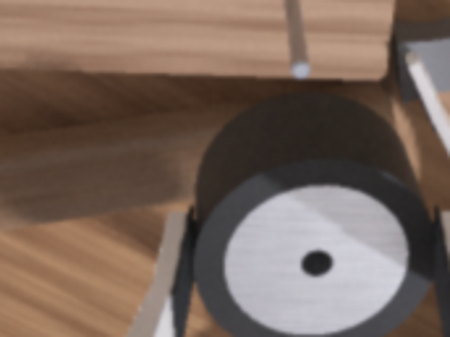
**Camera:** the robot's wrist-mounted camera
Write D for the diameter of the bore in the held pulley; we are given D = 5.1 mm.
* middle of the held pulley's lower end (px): (304, 185)
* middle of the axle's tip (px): (300, 71)
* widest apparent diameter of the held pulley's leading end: 216 px
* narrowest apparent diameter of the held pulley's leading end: 180 px
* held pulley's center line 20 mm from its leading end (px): (316, 258)
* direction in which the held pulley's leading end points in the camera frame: [-0.10, -0.40, 0.91]
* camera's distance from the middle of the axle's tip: 19.6 cm
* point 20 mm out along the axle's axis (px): (307, 120)
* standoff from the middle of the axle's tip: 36.8 mm
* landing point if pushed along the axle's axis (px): (293, 85)
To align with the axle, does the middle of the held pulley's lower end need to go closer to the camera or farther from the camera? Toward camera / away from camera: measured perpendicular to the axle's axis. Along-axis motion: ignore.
closer
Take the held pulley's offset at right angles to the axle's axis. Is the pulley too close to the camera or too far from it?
Too far
